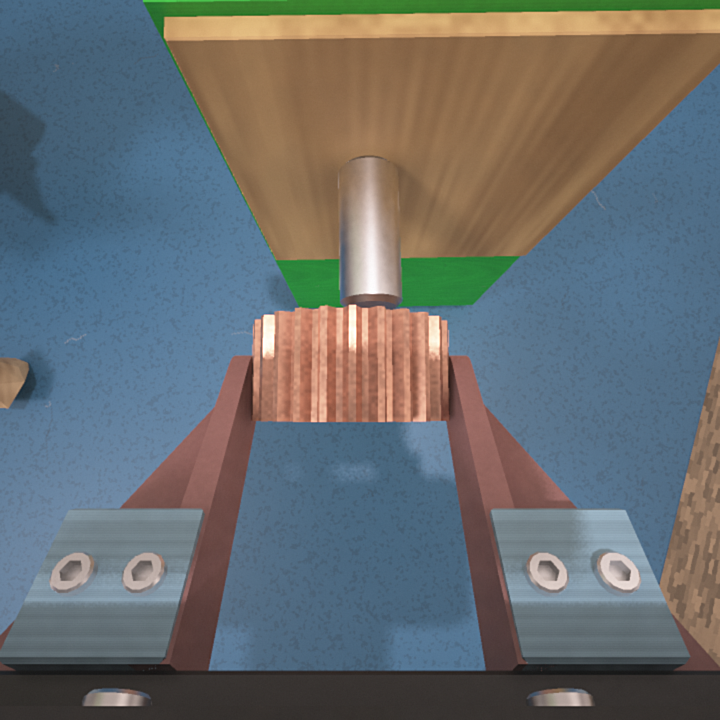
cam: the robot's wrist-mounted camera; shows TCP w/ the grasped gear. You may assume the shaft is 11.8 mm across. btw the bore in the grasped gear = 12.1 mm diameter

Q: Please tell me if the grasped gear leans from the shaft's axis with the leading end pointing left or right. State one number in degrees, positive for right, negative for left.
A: 1
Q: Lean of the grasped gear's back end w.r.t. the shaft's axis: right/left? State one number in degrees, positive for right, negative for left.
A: -1
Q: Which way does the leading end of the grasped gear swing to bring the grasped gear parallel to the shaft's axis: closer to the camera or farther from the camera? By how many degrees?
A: 1° farther
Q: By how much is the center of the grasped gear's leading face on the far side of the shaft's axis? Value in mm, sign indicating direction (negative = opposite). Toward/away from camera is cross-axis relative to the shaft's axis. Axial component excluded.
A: 0
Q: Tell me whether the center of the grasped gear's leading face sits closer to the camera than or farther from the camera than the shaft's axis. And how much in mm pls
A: 0 mm
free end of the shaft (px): (371, 307)
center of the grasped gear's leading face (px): (351, 327)
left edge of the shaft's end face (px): (345, 308)
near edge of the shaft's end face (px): (371, 300)
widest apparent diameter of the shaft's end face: 51 px
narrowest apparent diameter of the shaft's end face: 12 px
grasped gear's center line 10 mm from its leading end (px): (351, 380)
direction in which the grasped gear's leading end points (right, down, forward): [0.00, -0.99, 0.11]
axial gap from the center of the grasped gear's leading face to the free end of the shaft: 4 mm
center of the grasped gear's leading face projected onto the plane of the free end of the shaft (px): (350, 307)
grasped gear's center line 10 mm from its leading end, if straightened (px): (352, 380)
